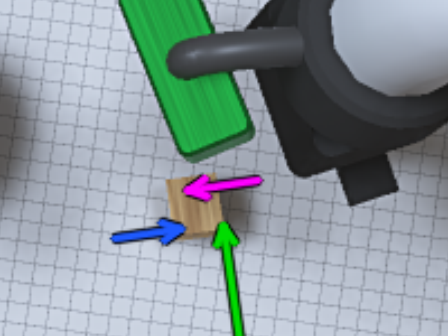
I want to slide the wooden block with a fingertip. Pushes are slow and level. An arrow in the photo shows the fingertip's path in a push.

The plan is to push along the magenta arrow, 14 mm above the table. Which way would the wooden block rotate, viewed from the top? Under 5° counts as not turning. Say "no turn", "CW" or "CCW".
CCW
